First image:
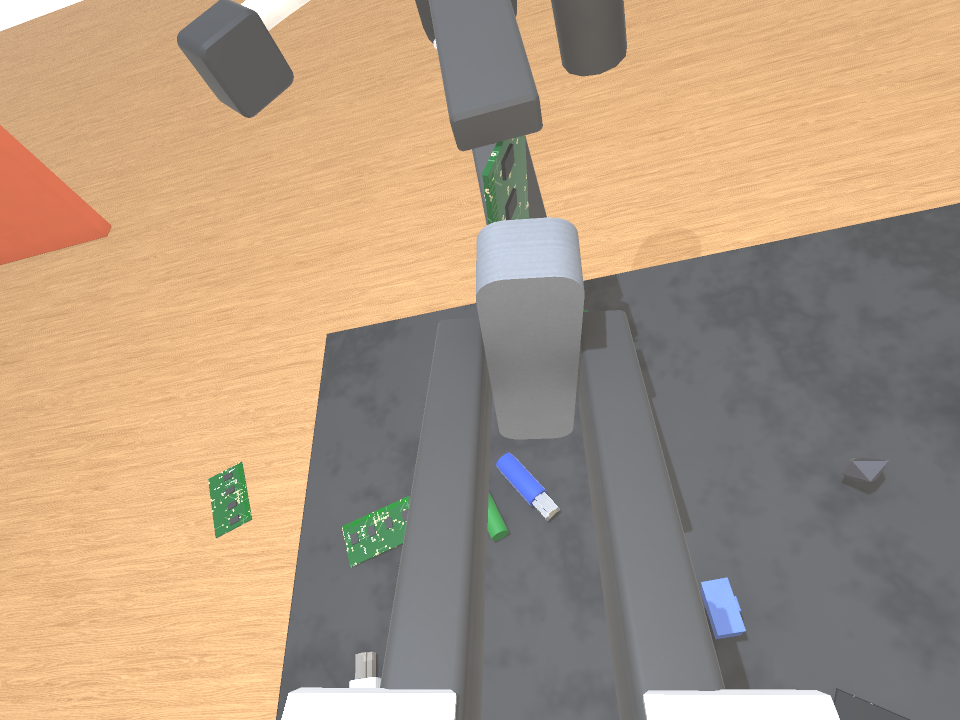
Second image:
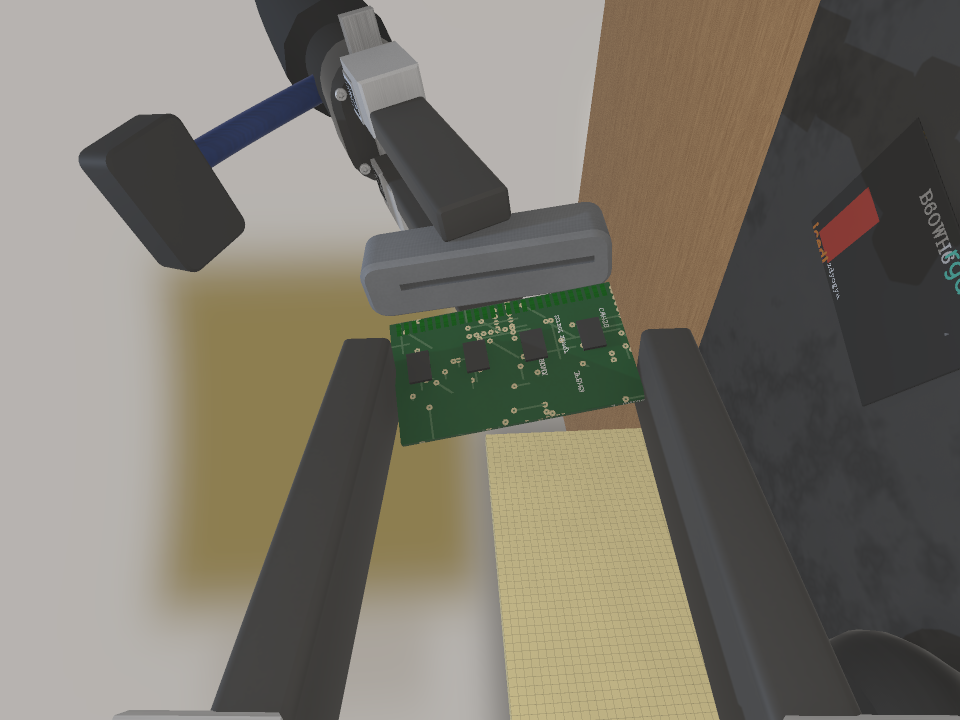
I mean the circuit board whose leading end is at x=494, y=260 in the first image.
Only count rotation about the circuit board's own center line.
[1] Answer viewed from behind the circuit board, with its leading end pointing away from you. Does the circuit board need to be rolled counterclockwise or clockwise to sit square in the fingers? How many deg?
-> Clockwise, 3°
